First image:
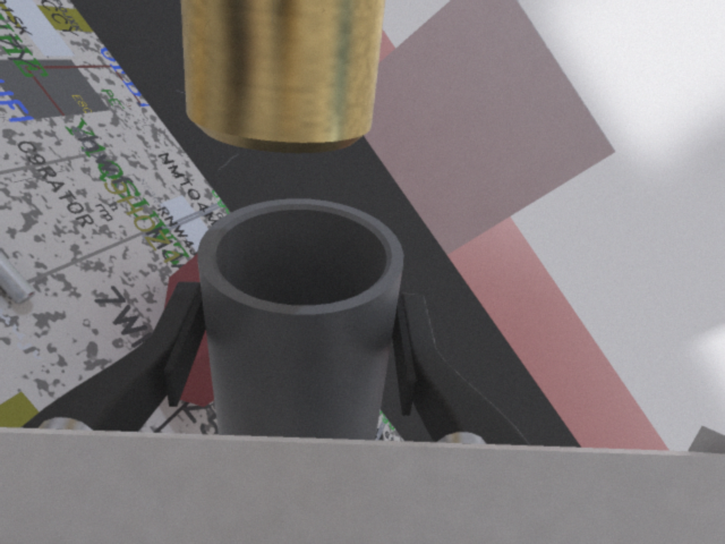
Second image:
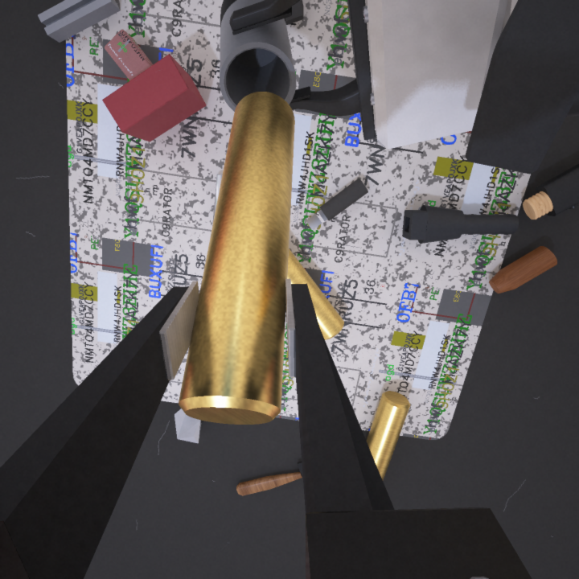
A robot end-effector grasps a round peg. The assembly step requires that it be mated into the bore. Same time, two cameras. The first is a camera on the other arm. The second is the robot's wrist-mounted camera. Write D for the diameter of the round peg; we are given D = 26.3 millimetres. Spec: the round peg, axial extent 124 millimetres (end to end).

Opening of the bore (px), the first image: (302, 247)
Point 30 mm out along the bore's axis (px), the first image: (306, 68)
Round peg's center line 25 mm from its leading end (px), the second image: (260, 157)
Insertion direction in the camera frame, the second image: [-0.09, -0.85, 0.51]
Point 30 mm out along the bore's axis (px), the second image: (261, 125)
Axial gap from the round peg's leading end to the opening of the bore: 21.0 mm
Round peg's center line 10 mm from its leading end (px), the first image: (283, 58)

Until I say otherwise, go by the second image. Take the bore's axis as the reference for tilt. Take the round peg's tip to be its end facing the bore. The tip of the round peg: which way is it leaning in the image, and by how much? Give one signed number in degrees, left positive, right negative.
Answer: -8°

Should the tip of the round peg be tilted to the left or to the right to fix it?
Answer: The tip should be tilted to the left.

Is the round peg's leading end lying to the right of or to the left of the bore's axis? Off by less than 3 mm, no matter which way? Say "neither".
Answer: neither

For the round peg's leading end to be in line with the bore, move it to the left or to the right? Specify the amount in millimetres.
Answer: 1.5 mm left
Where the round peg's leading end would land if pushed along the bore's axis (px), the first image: (281, 248)
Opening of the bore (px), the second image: (258, 84)

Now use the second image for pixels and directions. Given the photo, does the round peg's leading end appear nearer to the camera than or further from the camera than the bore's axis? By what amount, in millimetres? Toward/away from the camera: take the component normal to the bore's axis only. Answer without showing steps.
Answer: 3.2 mm further

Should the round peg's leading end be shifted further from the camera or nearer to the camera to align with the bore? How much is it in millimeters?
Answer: 3.2 mm nearer
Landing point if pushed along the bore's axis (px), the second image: (262, 91)
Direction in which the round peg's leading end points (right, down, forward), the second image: [0.05, -0.86, 0.50]

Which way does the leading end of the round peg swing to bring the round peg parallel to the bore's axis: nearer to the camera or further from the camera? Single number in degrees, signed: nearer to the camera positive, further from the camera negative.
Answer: 0
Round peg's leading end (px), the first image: (281, 130)
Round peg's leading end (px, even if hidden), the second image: (264, 118)

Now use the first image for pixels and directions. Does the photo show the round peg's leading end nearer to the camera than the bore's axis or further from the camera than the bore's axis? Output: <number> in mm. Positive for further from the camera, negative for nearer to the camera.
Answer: -0.4
